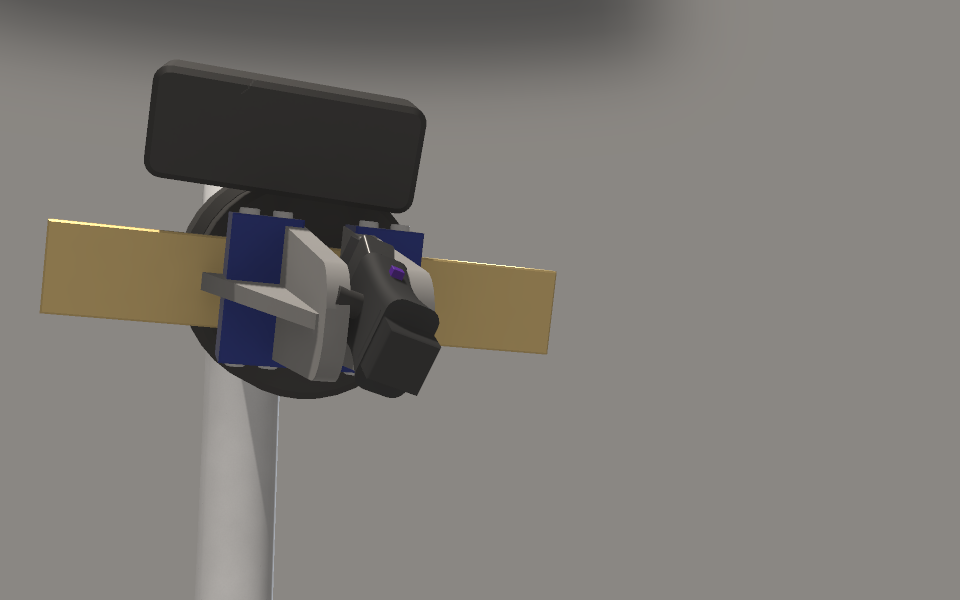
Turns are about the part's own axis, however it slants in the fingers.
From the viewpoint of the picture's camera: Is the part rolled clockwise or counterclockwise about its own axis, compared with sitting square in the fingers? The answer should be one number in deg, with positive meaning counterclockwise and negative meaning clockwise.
-17

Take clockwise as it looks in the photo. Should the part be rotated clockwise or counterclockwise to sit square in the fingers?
Counterclockwise
